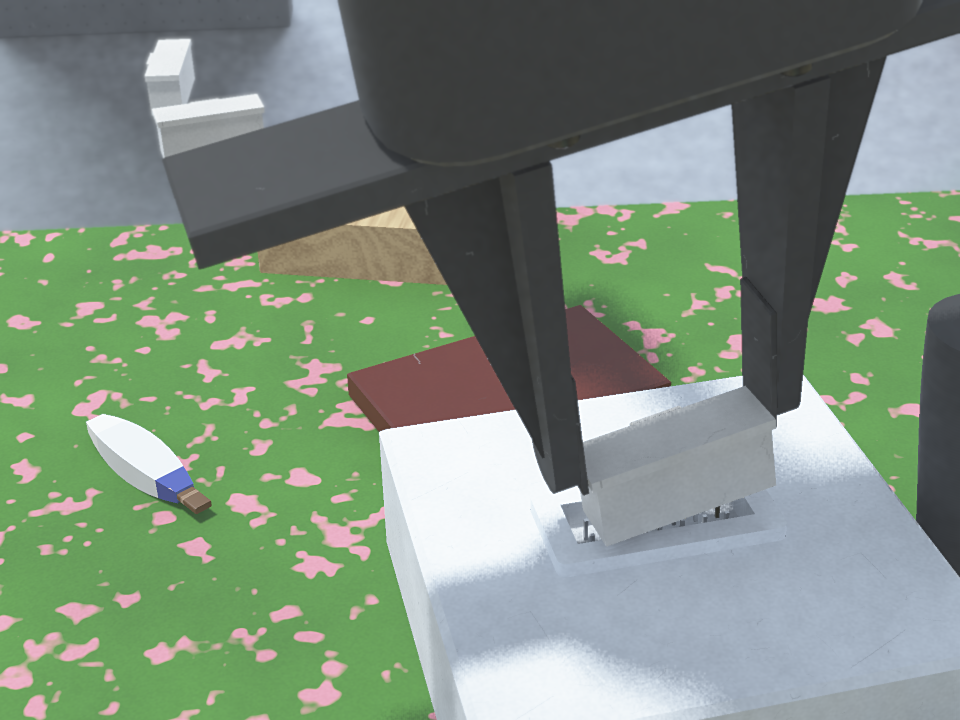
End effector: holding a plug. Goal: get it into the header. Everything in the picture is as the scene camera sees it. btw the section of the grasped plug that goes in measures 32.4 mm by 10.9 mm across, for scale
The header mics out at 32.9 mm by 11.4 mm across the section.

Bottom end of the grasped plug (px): (679, 499)
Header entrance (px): (656, 509)
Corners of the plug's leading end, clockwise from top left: (583, 511), (748, 453), (776, 486), (606, 547)
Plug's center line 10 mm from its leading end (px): (673, 455)
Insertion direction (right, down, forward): [0.02, 0.84, 0.54]
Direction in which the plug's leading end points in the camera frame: [0.17, 0.82, 0.55]
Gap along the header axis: 3.6 mm
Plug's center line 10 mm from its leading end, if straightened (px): (682, 453)
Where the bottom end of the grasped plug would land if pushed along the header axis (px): (678, 515)
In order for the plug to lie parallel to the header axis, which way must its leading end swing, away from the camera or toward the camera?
Toward
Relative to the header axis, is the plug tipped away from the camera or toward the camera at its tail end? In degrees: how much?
Toward, 3 degrees
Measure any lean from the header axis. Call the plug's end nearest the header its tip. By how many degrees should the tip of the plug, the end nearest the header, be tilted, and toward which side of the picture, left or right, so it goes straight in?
9° to the left
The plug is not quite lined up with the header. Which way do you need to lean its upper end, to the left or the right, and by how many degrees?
To the right, 9°
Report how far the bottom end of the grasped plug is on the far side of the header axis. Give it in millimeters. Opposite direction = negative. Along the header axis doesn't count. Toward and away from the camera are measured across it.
-1.2
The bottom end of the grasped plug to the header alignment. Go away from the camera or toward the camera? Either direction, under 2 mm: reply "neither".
neither
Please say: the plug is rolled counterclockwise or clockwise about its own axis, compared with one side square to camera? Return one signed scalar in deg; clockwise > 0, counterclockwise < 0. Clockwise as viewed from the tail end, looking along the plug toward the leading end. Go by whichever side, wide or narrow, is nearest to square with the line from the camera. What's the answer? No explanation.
-20
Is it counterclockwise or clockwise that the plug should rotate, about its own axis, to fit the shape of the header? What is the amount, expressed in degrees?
Clockwise, 5 degrees
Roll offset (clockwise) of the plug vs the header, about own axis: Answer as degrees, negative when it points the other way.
-5
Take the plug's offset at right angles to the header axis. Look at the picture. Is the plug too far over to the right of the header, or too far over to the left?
right
